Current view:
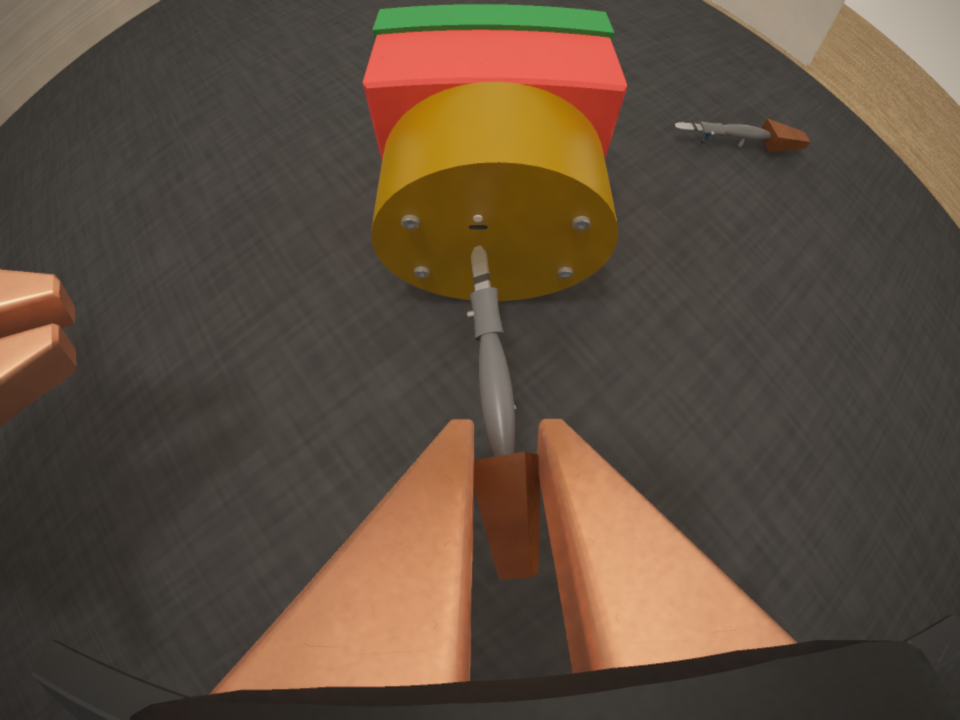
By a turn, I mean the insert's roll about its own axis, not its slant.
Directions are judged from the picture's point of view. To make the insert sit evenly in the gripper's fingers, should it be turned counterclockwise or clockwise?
Clockwise
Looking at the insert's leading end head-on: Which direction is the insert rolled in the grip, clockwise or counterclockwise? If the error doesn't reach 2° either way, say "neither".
Clockwise
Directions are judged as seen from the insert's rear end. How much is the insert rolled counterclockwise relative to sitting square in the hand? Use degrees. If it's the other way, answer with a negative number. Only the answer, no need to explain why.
25
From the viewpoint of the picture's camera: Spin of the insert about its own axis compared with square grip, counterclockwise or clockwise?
Counterclockwise
